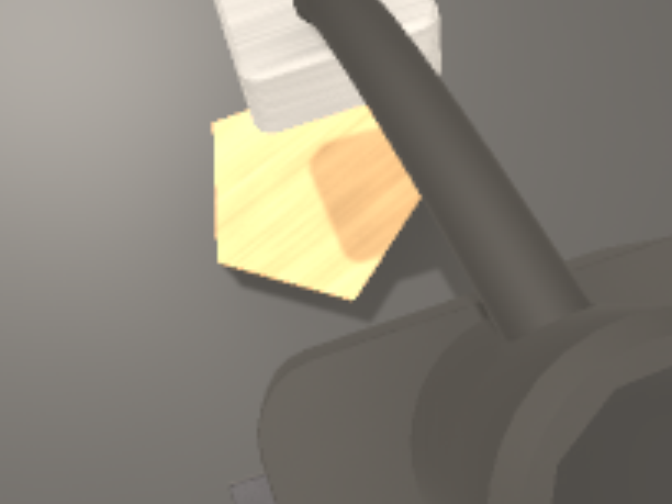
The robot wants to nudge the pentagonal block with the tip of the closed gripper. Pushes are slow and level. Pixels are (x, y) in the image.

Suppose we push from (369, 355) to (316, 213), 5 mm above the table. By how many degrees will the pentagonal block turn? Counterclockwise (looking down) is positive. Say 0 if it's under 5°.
0
